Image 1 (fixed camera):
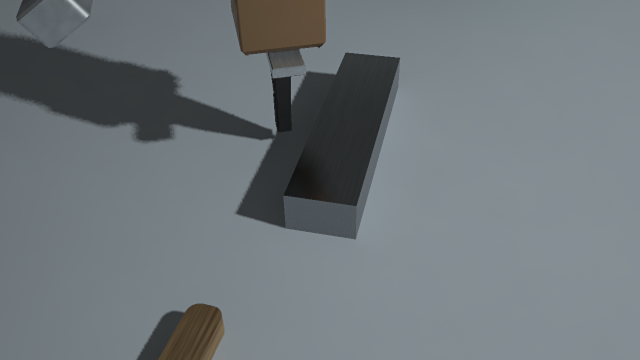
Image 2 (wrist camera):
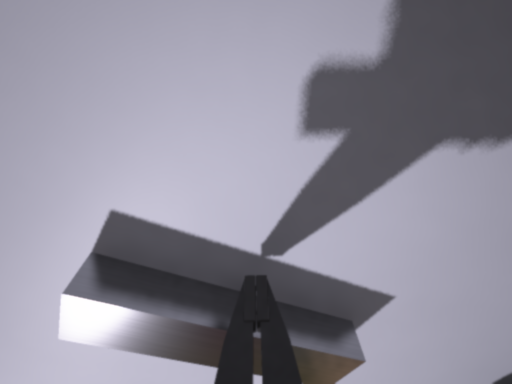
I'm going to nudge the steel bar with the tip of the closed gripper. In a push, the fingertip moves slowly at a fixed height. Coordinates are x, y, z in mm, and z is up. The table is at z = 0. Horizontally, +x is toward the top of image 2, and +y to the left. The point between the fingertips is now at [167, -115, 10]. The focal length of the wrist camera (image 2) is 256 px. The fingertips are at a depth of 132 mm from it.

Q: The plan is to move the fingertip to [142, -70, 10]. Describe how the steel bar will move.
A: It slides, and turns counterclockwise by about 15° (seen from above).

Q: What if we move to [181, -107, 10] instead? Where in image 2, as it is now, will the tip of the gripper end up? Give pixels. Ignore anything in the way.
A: [240, 261]
